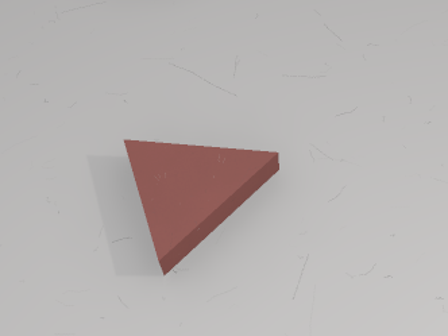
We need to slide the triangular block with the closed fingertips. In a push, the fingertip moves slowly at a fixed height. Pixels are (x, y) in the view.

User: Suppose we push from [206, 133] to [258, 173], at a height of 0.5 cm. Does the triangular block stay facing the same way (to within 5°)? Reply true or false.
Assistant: false
